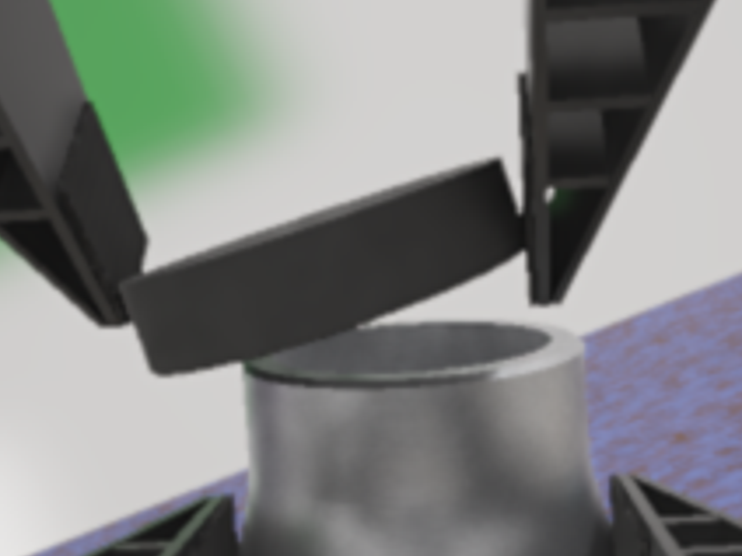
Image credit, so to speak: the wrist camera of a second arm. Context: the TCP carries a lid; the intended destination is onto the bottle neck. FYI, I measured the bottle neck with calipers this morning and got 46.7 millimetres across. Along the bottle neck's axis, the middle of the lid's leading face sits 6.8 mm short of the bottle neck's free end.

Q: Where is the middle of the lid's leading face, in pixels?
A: (342, 304)

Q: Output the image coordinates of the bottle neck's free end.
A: (412, 344)

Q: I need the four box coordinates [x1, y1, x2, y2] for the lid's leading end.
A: [151, 241, 530, 377]

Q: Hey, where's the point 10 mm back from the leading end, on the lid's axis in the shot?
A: (317, 233)

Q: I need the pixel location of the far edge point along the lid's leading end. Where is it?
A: (346, 283)

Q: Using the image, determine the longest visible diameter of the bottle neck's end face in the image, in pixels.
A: 329

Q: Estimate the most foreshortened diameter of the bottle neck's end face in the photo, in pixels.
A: 58

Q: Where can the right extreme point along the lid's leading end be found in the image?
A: (528, 242)

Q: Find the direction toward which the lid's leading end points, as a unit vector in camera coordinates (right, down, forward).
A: [0.31, 0.95, 0.07]

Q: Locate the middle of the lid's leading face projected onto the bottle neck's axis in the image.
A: (409, 295)

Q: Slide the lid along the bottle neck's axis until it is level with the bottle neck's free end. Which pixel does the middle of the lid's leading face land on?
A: (345, 355)

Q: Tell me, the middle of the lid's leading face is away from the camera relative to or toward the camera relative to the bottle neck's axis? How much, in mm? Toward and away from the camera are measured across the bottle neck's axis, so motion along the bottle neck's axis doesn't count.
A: Can't tell exactly from this view: somewhere between 13 mm toward and 1 mm toward. I'd look again from closer, or from another side.

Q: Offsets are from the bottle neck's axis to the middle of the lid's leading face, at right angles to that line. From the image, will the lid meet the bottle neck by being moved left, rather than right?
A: No

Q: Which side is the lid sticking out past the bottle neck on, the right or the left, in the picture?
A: left

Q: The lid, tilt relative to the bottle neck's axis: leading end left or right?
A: right

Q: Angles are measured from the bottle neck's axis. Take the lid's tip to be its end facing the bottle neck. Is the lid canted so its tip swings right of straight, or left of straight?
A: Right

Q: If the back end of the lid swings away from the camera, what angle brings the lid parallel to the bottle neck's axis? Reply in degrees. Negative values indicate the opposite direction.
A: -0.7
